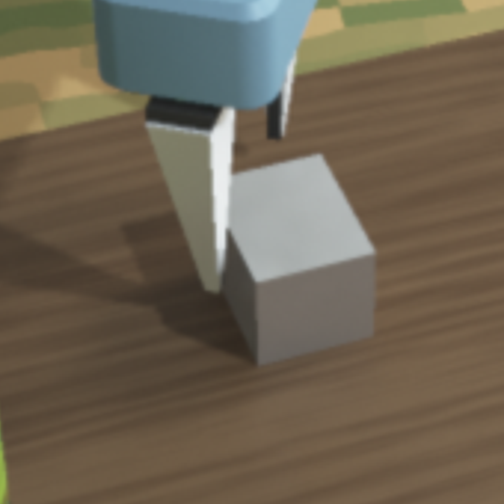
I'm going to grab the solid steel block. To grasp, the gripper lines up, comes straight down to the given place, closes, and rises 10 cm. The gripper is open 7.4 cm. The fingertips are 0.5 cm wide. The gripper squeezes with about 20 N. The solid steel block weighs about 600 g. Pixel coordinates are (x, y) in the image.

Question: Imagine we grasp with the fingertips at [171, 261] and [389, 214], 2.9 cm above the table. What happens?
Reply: It's held firmly, and lifts cleanly.
